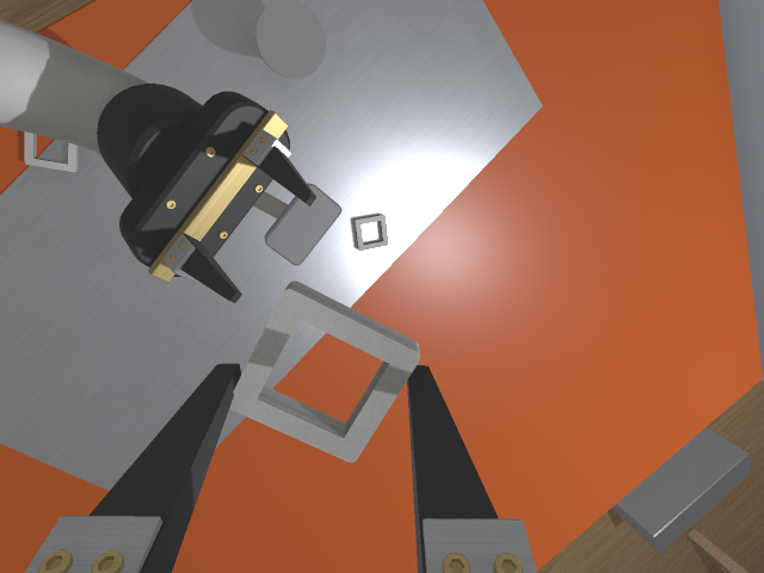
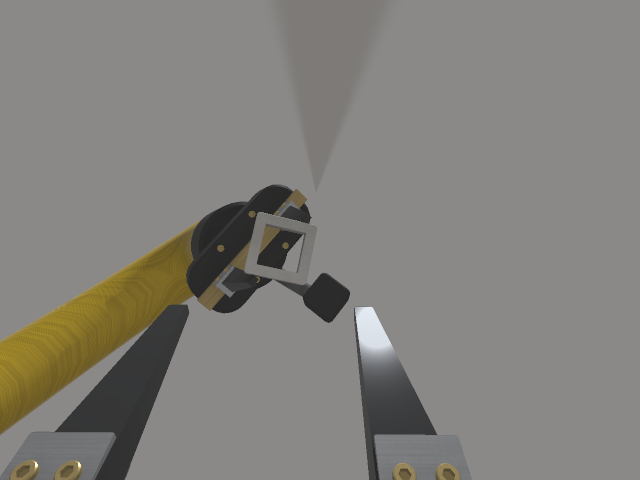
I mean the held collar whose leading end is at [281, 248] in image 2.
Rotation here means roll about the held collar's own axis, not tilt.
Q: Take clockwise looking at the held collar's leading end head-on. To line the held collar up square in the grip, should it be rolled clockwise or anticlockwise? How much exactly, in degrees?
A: clockwise, 28 deg
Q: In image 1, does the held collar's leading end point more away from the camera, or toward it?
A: away
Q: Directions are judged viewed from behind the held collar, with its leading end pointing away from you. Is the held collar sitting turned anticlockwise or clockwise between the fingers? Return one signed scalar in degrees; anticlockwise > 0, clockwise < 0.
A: -28
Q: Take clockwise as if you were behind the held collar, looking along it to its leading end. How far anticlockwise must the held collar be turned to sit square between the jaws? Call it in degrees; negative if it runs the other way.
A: 28
